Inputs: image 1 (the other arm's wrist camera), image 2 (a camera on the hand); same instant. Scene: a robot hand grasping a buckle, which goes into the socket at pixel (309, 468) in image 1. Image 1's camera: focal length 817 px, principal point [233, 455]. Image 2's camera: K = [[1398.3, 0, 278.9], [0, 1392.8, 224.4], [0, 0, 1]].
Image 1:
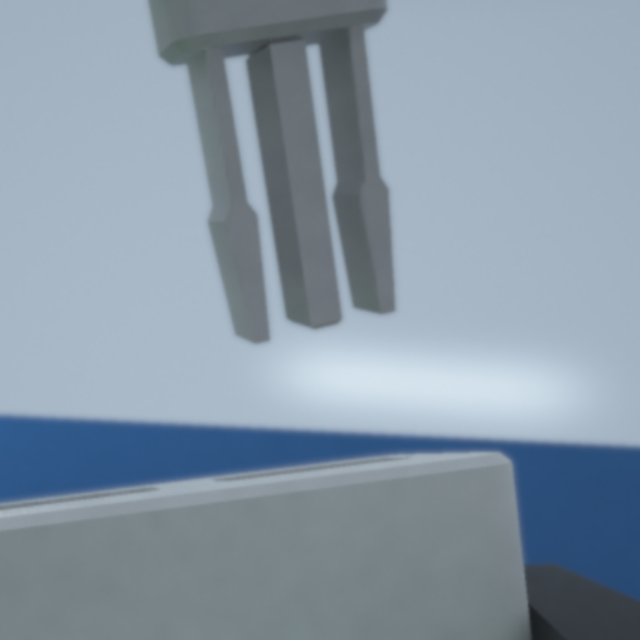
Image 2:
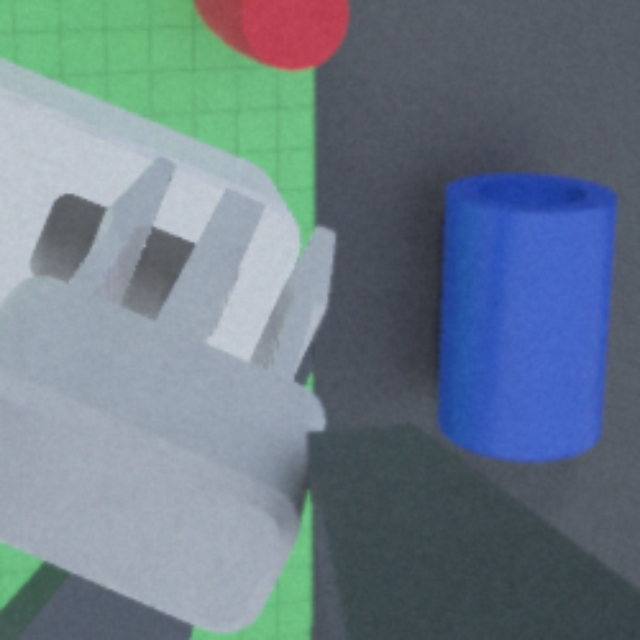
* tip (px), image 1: [313, 323]
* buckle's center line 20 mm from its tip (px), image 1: [285, 131]
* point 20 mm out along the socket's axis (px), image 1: [286, 267]
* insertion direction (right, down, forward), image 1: [0.12, 0.99, 0.02]
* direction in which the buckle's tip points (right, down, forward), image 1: [0.17, 0.93, 0.32]
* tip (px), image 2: [230, 234]
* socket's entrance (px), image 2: [135, 268]
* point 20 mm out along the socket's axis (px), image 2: [132, 316]
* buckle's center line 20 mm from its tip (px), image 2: [180, 337]
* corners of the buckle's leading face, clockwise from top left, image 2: [157, 155], [337, 233], [300, 311], [126, 234]
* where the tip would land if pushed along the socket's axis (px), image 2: [221, 206]
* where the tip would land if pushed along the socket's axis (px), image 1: [329, 462]
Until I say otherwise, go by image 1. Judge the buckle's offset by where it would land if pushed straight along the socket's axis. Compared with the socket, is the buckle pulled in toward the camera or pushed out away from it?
Pushed out
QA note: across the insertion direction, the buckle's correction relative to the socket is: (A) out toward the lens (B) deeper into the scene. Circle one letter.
A
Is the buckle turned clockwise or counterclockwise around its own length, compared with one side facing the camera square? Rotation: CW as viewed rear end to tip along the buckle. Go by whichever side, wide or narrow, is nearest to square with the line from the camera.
counterclockwise
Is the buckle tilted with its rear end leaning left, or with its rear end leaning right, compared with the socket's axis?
left
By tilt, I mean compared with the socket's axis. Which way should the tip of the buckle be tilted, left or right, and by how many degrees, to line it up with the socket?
Left, 2 degrees
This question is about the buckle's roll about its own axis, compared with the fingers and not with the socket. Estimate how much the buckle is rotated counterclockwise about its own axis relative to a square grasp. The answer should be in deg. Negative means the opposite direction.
-26
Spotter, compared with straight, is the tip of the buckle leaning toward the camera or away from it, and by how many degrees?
Away from the camera, 18°
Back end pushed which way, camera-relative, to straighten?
Away from the camera.
